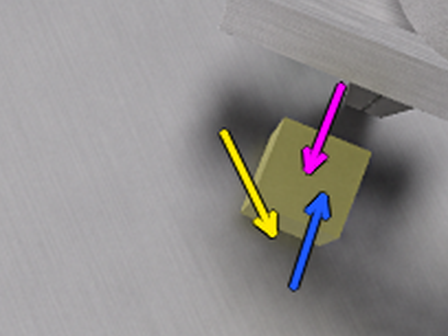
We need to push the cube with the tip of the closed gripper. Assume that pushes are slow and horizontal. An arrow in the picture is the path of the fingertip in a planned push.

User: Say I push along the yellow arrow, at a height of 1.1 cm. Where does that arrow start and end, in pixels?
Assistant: From [224, 132] to [272, 233]

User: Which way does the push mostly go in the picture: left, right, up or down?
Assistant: down

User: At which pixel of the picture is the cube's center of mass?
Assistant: [302, 184]

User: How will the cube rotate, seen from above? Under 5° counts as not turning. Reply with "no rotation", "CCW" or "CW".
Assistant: CCW
